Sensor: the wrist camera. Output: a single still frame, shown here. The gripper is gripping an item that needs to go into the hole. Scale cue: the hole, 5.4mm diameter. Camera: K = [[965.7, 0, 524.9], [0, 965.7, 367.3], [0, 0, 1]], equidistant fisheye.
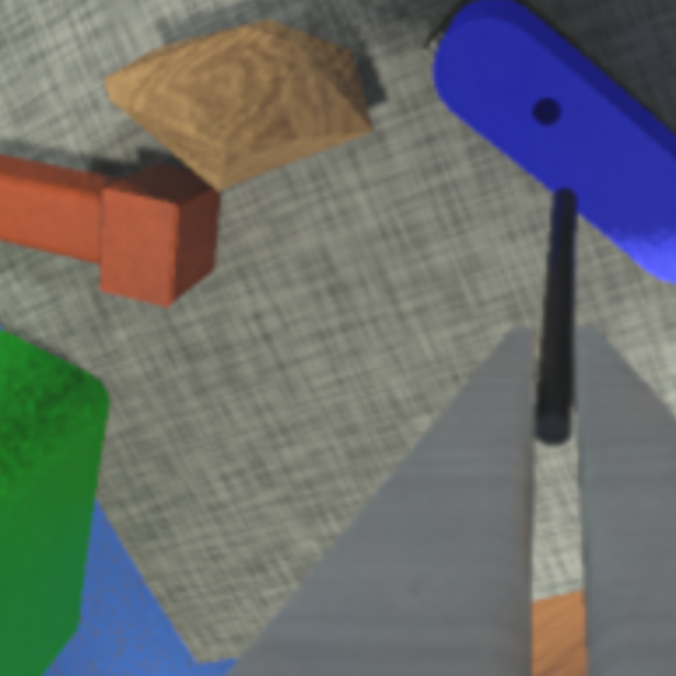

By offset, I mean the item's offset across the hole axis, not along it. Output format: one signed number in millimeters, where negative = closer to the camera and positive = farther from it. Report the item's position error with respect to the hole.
7.9
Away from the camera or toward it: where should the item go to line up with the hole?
Toward it
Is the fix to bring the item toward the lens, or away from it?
Toward the lens, 7.9 mm.
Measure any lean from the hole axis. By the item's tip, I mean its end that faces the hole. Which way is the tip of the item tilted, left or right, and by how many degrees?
Right, 2 degrees
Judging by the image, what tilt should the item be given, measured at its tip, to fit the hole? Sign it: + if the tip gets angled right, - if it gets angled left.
-2°
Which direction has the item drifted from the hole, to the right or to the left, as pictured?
It has drifted to the right.
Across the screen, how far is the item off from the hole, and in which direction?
2.4 mm to the right
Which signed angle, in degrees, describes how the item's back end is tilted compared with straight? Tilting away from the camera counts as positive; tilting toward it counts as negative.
+2°
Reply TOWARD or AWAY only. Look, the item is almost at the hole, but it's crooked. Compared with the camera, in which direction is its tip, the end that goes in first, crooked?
TOWARD
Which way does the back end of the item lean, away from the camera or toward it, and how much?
Away from the camera, 2 degrees.
